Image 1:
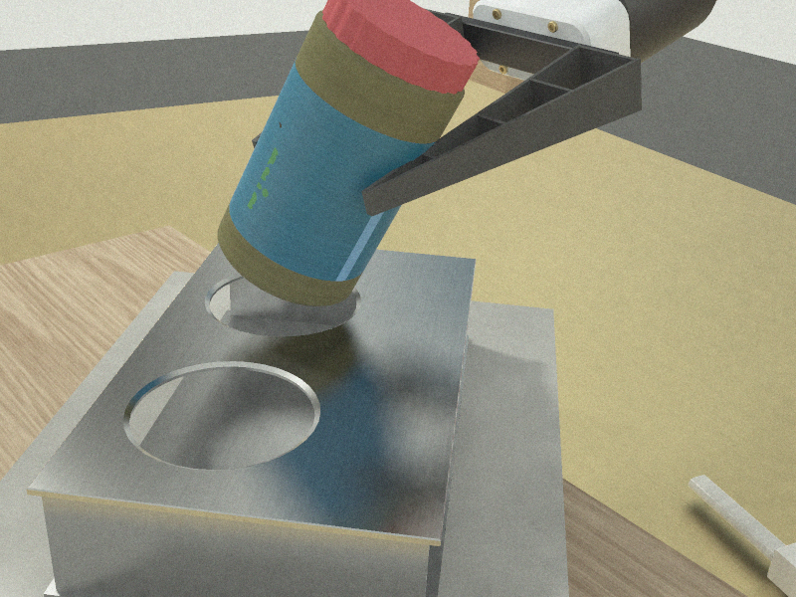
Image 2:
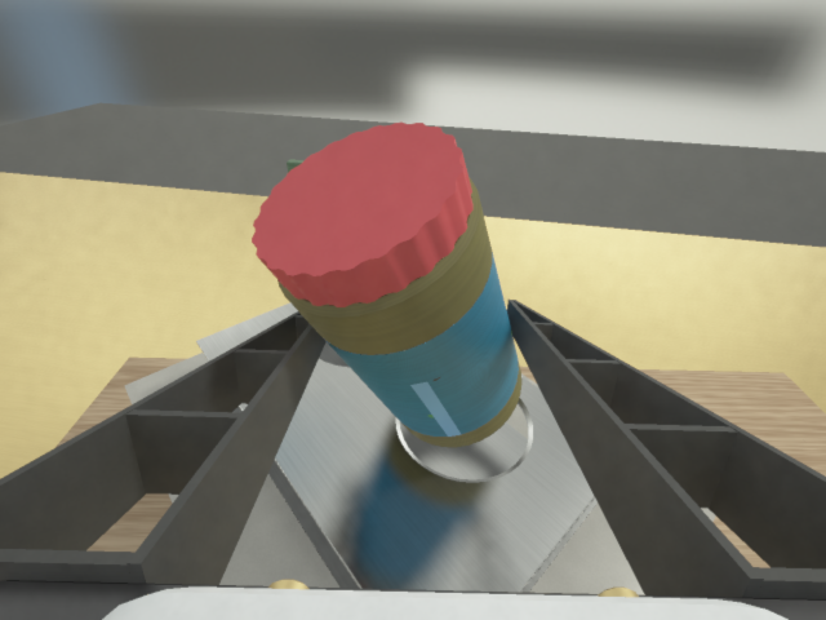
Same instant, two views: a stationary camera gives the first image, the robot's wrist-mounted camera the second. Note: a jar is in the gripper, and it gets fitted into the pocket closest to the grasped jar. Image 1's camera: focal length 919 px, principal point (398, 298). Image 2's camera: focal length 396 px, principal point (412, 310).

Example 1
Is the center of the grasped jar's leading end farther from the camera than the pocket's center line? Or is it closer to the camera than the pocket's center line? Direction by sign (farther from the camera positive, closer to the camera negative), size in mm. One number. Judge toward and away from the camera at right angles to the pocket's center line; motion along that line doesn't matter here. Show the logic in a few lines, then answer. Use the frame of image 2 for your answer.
Image 2: lower end at (455, 382), pocket at (463, 417)
Image 1: lower end at (285, 260), pocket at (283, 298)
Let g be the gap along the axis, d the offset away from image 2's camera, and s the offset to the right in image 2
s ≈ -6.7 mm
In image 2 it looks 15.2 mm out along the axis: 0.62 g + 0.78 d + 0.02 s = 15.2
In image 1 it looks 16.5 mm out along the axis: 0.89 g - 0.17 d + 0.42 s = 16.5
Solving: g = 22.1 mm, d = 2.1 mm
Answer: 2.1

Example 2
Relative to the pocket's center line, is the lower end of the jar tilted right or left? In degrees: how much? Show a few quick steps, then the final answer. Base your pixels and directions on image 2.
Lower end at (455, 382)
50 mm back along its center line: (425, 326)
If it were straight, that would be at (466, 299)
The difference has a component of 35.4 px left
At about 2.5 px/mm, that's 35.4 / 2.5 = 14.2 mm
Its rear end leans asin(14.2 / 50) = 16° that way, so its lower end points right
Answer: Right, 16°

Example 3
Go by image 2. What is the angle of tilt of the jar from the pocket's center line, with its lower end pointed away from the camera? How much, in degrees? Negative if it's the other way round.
19

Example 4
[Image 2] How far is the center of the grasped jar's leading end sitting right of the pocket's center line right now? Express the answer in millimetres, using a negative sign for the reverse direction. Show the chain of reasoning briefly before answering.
Lower end at (455, 382), pocket at (463, 417)
Gap along the axis ≈ 22.1 mm
Pushed straight in, it lands at (451, 412)
Its miss has a component of 13.2 px left
Scale that way ≈ 1.96 px/mm
Offset = 13.2 / 1.96 = 6.7 mm
Answer: -6.7
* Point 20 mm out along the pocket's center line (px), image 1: (283, 258)
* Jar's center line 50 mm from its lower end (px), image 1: (333, 166)
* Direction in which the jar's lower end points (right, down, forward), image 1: [-0.46, 0.75, 0.48]
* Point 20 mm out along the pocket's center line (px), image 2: (468, 391)
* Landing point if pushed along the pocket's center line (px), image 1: (285, 305)
